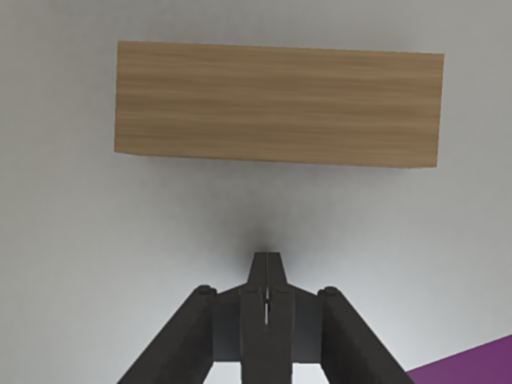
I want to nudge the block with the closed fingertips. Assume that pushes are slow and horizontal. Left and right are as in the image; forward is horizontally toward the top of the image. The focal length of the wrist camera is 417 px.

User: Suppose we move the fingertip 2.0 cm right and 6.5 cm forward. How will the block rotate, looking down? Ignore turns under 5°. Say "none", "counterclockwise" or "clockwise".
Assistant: counterclockwise

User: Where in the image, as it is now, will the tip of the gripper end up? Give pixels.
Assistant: (316, 117)

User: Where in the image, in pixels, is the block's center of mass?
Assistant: (275, 110)

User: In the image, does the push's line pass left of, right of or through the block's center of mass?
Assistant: Right of it
